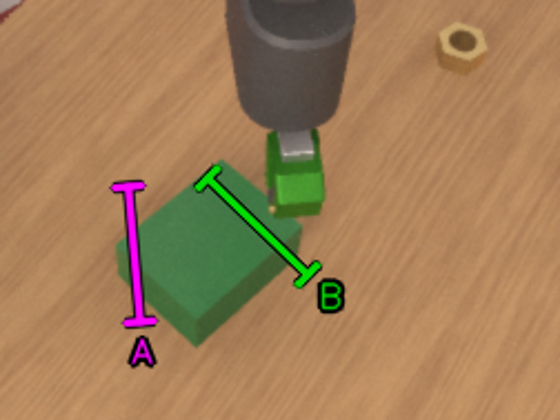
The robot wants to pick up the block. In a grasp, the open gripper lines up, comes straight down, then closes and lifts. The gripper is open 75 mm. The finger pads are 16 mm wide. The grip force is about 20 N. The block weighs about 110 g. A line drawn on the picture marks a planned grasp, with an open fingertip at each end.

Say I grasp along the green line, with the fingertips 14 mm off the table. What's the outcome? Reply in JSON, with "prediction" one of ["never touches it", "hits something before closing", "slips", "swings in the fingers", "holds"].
{"prediction": "holds"}
